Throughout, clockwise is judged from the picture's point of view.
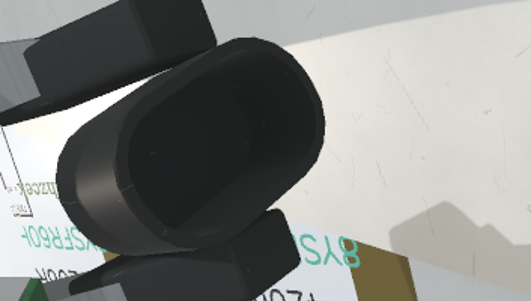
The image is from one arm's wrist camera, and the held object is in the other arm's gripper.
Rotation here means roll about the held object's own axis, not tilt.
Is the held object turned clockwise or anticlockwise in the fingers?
Anticlockwise
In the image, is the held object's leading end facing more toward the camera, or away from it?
Toward
